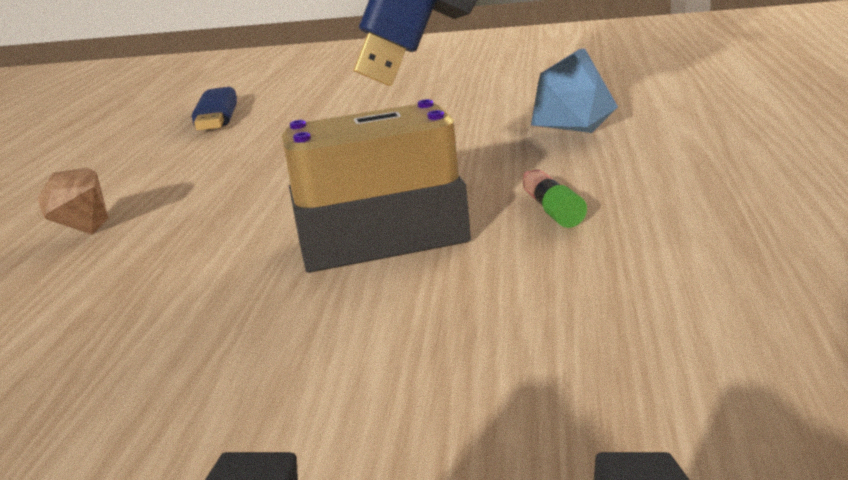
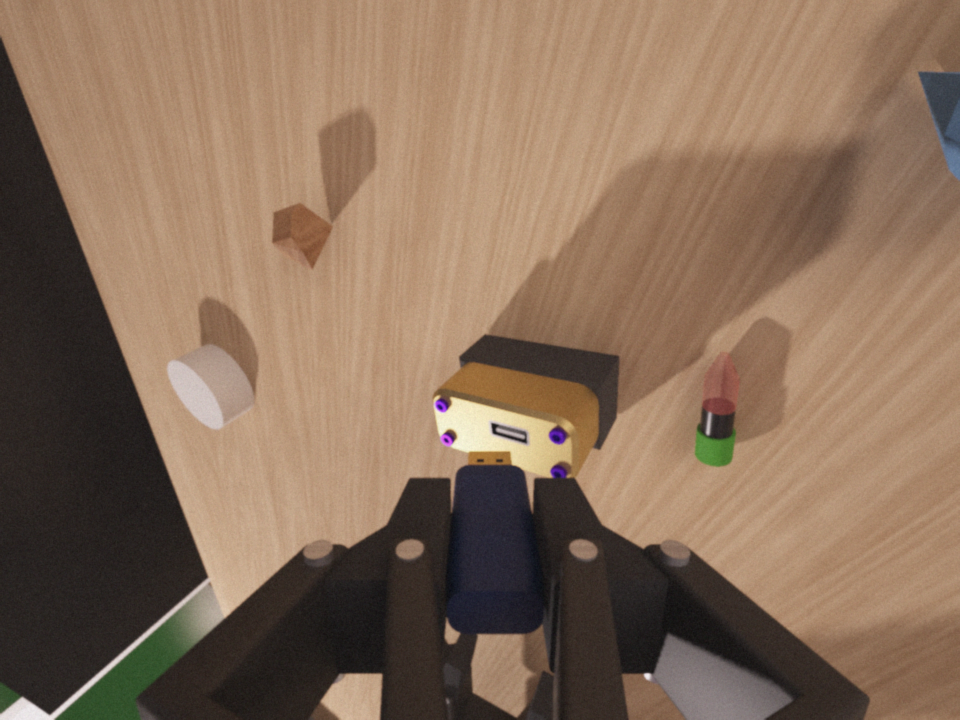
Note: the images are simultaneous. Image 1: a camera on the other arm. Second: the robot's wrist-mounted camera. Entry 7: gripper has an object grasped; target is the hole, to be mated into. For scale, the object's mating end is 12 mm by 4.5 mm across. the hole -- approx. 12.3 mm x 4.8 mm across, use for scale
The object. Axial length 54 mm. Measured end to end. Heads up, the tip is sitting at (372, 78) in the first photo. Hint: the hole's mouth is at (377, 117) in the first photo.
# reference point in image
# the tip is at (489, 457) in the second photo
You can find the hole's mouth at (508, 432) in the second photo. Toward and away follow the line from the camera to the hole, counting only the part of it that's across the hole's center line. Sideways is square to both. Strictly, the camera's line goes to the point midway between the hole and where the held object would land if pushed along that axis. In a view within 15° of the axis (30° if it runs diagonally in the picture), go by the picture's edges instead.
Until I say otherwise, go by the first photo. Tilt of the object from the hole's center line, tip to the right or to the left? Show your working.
Tip at (372, 78)
20 mm back along its center line: (396, 15)
If it were straight, that would be at (363, 10)
The difference has a component of 33.1 px to the right
At about 3.42 px/mm, that's 33.1 / 3.42 = 9.7 mm
Its tail end leans asin(9.7 / 20) = 29° that way, so its tip points to the left
So: left
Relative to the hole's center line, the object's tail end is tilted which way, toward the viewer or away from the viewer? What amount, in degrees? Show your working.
If it were straight, the object would be seen about 77° from end-on
It's seen about 94° from end-on
Its tail end leans 94 - 77 = 17° away from the viewer, so its tip points toward the viewer
So: 17° away
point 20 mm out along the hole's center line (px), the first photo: (368, 52)
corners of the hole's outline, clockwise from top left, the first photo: (356, 118), (395, 112), (398, 116), (358, 123)
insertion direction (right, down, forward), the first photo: [0.10, 0.90, 0.42]
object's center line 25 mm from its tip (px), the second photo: (491, 511)
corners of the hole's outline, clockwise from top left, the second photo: (490, 421), (526, 431), (527, 444), (492, 434)
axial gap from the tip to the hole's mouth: 12.1 mm
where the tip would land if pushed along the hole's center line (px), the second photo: (508, 432)
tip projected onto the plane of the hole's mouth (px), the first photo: (377, 117)
